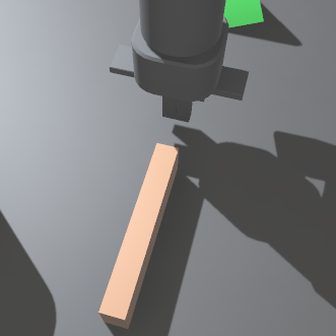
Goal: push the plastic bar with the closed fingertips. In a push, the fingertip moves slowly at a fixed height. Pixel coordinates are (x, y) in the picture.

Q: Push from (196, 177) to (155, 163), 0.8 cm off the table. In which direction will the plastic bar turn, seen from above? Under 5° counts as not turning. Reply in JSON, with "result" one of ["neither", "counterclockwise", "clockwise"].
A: {"result": "counterclockwise"}

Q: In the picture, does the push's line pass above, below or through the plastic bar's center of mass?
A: Above it

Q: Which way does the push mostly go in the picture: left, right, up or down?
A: left
